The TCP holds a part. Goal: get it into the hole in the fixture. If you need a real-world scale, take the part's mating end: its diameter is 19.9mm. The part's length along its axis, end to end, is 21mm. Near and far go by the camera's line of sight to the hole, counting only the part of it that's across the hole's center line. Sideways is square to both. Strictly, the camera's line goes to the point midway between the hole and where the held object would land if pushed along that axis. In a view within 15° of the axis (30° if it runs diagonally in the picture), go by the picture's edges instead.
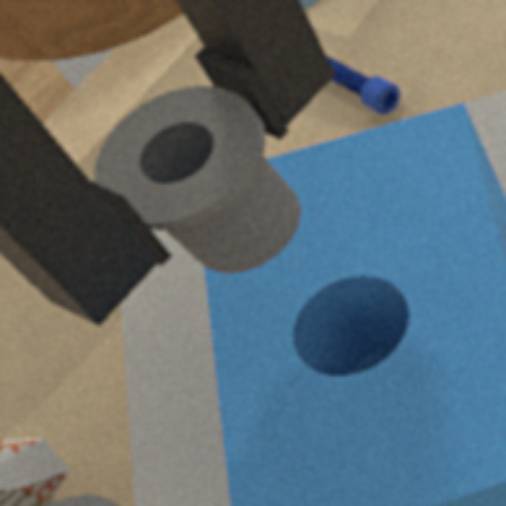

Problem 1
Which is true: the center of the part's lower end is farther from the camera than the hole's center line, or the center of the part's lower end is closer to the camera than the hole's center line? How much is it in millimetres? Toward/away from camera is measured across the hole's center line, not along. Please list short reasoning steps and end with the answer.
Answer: Lower end at (245, 224), hole at (351, 324)
Gap along the axis ≈ 29.5 mm
Pushed straight in, it lands at (313, 311)
Its miss has a component of 32.0 px farther from the camera
Scale that way ≈ 4.13 px/mm
Offset = 32.0 / 4.13 = 7.7 mm
Final answer: 7.7 mm farther
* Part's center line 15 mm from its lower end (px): (197, 174)
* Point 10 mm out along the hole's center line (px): (330, 297)
